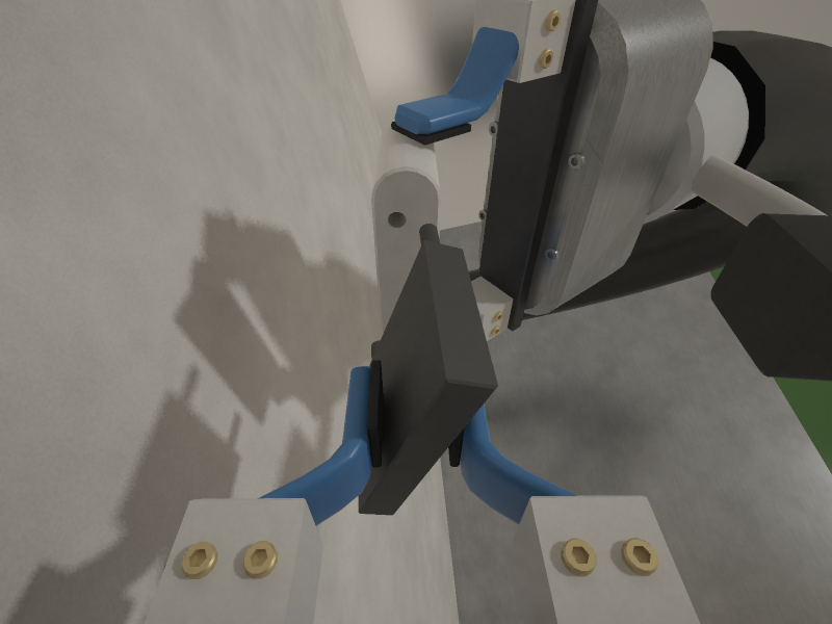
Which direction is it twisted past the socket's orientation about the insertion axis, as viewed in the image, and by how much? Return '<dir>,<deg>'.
clockwise,19

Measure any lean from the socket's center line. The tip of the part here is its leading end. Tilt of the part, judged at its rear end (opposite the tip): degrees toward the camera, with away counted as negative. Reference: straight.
-3°

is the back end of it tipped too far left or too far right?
right

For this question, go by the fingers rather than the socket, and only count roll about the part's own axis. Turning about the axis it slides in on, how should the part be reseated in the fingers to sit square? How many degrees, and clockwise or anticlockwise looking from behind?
19 degrees anticlockwise

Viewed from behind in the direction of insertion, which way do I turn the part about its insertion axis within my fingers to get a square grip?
Anticlockwise

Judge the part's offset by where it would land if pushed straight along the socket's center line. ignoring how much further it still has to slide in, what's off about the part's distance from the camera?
it's too close
